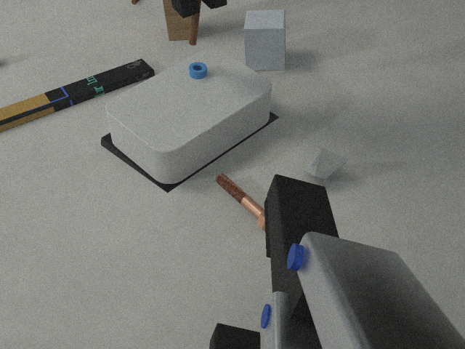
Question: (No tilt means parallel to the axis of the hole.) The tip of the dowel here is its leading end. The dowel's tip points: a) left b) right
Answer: a

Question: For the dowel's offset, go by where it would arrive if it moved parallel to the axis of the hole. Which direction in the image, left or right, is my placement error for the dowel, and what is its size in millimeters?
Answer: Left, 2.4 mm

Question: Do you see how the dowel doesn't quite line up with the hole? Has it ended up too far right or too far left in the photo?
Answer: It's ended up too far left.

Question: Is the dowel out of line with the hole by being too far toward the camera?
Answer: No

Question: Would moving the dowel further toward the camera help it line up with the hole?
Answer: Yes
